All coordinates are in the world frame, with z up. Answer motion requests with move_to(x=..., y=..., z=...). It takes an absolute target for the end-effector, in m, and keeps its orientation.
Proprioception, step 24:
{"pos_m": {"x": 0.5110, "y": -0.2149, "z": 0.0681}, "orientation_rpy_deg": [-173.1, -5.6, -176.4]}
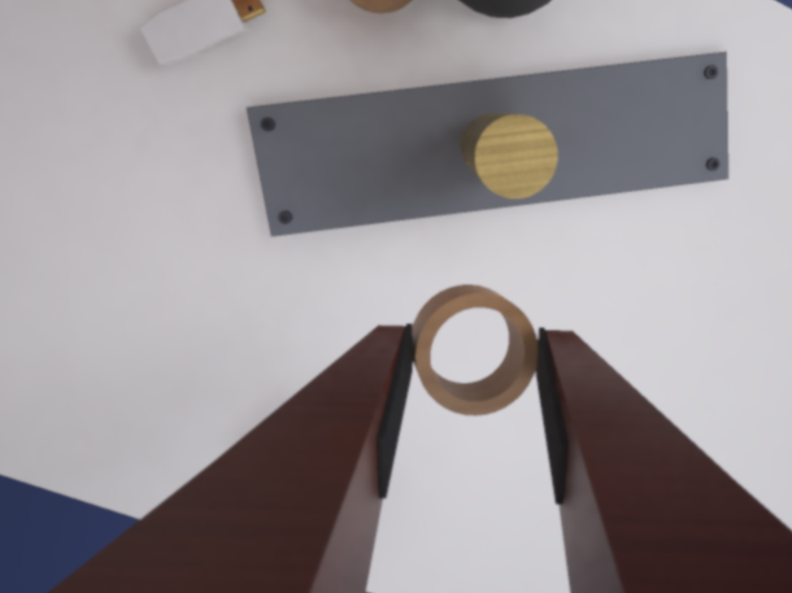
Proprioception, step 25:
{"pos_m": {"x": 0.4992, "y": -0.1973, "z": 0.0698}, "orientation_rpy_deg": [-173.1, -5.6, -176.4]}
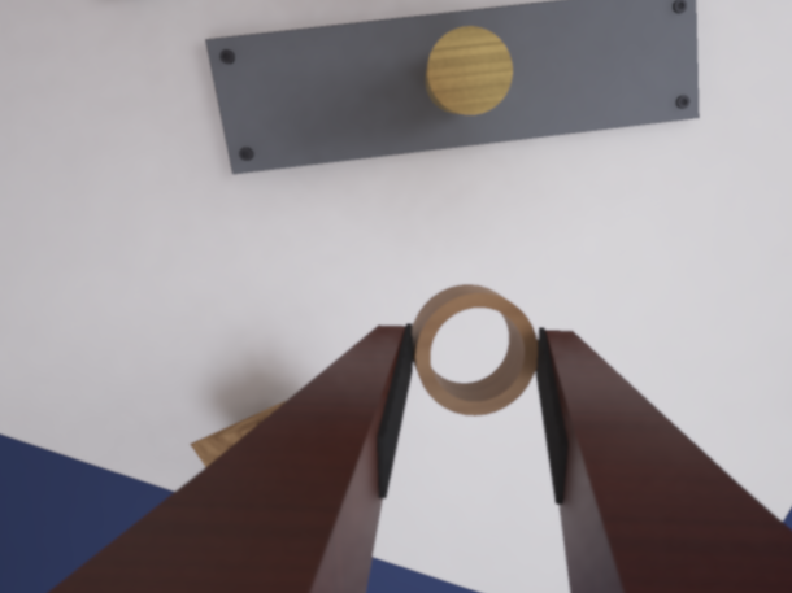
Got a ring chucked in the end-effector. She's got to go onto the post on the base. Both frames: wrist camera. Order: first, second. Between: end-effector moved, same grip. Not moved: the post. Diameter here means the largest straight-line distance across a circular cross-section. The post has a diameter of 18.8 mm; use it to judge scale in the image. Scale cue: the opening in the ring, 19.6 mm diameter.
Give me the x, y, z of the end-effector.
{"x": 0.4992, "y": -0.1973, "z": 0.0698}

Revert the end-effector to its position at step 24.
move_to(x=0.5110, y=-0.2149, z=0.0681)
